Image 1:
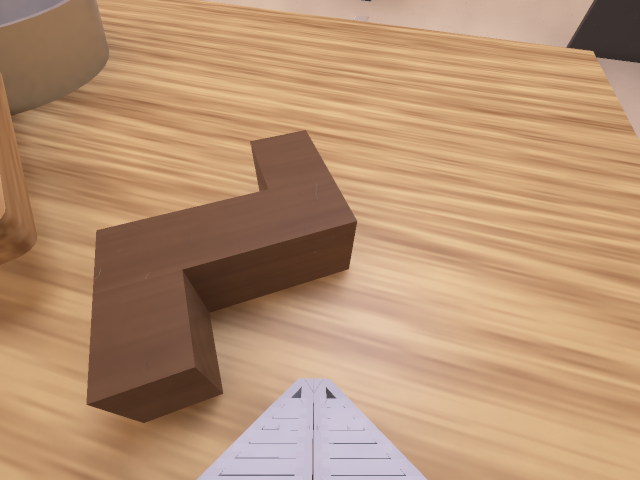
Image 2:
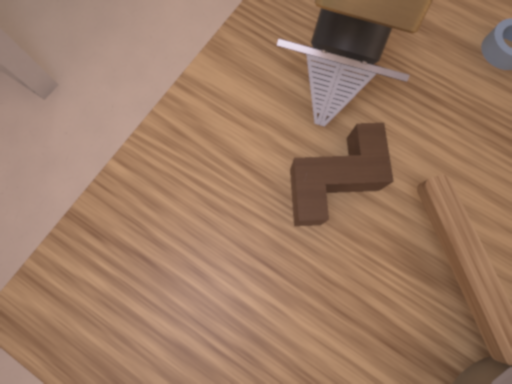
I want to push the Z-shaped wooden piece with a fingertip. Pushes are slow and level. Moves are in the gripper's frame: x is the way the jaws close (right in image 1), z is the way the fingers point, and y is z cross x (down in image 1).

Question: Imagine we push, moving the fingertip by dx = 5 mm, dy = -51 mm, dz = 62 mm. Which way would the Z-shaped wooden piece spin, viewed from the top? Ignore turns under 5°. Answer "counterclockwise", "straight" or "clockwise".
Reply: counterclockwise

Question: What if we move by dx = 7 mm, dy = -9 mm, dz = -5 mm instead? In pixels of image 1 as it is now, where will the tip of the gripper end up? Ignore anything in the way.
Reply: (340, 371)
